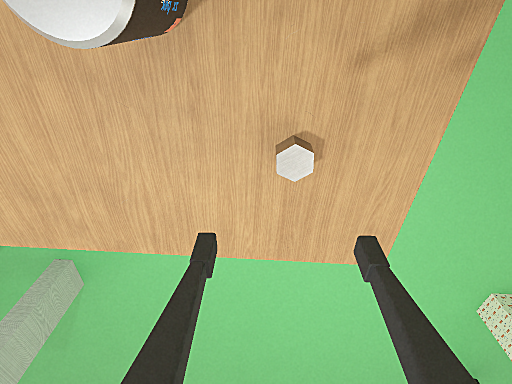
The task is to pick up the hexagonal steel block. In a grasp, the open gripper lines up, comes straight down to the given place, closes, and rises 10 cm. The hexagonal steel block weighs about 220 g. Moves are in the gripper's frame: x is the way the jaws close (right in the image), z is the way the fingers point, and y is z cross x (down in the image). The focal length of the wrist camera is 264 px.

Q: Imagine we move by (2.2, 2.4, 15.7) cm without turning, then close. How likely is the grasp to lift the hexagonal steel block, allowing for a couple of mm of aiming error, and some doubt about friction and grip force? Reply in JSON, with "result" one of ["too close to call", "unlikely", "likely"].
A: {"result": "too close to call"}

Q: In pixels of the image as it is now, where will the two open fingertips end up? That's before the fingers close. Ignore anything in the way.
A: (265, 147) and (329, 148)

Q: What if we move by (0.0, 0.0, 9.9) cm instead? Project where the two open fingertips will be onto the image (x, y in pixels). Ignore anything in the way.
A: (236, 150) and (319, 151)
